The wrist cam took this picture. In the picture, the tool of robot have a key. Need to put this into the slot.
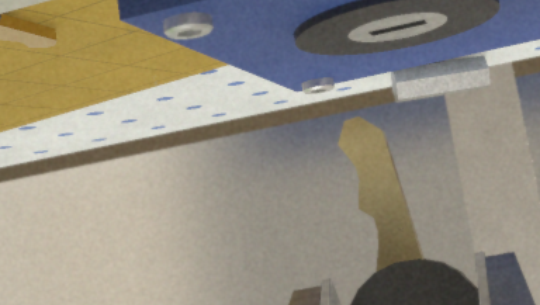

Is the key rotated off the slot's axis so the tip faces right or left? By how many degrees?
7 degrees left

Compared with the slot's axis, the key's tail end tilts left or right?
right

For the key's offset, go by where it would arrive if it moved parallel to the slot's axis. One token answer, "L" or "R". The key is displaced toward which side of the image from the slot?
L

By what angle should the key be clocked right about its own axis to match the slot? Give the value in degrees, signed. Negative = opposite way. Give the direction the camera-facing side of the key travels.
-3

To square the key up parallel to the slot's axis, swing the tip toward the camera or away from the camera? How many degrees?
2 degrees toward

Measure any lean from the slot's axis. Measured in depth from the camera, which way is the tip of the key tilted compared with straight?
Away from the camera

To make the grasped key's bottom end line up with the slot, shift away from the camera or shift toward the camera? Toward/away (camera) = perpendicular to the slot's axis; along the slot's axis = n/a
toward

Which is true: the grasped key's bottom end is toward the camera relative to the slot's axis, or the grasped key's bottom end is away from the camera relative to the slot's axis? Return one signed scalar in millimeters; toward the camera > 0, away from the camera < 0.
-14
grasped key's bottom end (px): (353, 119)
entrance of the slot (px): (397, 27)
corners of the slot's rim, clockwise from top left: (367, 31), (424, 19), (427, 23), (372, 35)
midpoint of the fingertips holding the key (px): (412, 296)
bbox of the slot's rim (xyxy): [367, 19, 427, 35]
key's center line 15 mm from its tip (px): (383, 217)
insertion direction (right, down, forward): [-0.18, -0.97, 0.17]
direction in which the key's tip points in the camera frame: [-0.30, -0.93, 0.20]
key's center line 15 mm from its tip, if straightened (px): (370, 221)
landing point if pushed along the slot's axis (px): (342, 59)
